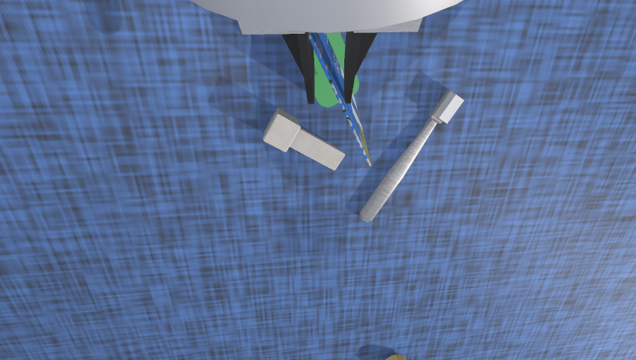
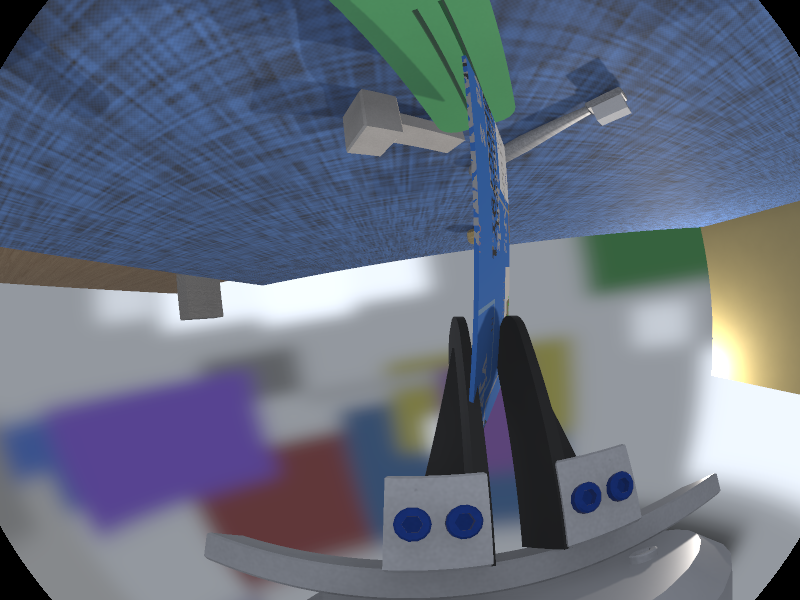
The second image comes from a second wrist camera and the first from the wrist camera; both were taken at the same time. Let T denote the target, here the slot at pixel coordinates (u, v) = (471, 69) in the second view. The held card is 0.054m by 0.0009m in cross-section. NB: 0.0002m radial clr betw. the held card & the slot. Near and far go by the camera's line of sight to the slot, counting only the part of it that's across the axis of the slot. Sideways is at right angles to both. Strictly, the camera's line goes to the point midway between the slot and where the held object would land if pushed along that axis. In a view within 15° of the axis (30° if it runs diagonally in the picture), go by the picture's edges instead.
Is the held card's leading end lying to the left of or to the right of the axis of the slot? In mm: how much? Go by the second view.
Right, 0.2 mm
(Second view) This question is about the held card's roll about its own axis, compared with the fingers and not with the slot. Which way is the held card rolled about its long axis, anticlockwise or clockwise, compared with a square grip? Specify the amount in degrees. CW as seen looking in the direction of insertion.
Anticlockwise, 26°
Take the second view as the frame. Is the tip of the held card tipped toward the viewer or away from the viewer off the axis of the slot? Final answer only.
Toward
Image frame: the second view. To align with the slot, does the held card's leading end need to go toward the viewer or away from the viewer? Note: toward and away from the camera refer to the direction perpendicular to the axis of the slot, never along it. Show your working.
Tip at (489, 112), slot at (471, 69)
Gap along the axis ≈ 13.3 mm
Pushed straight in, it lands at (477, 80)
Its miss has a component of 12.2 px away from the viewer
Scale that way ≈ 2.12 px/mm
Offset = 12.2 / 2.12 = 5.8 mm
So: Toward
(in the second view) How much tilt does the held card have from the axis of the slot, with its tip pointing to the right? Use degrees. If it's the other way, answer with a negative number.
11
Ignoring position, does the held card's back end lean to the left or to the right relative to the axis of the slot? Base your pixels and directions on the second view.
Left
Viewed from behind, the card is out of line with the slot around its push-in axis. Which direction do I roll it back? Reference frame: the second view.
Clockwise
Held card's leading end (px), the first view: (335, 57)
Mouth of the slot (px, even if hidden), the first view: (327, 48)
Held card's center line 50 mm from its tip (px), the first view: (338, 77)
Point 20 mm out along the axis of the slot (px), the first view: (333, 48)
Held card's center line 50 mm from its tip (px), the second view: (497, 288)
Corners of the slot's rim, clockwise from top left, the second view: (439, 4), (445, 2), (490, 113), (486, 114)
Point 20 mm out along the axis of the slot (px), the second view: (492, 121)
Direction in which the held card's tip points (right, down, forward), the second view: [-0.01, -0.99, -0.11]
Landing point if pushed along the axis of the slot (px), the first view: (332, 57)
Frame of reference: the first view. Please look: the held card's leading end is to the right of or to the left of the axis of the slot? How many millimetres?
Right, 2.7 mm
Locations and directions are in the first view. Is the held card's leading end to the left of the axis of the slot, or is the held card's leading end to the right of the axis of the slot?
Right
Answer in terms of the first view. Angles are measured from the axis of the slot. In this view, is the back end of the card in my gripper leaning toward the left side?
Yes
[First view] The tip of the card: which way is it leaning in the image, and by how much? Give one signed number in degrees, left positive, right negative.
-9°
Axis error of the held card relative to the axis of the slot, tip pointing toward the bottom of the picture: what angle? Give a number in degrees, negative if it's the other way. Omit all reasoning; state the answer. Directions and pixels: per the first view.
-8
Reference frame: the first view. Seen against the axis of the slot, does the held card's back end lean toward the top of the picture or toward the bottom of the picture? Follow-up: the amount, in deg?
Down, 8°
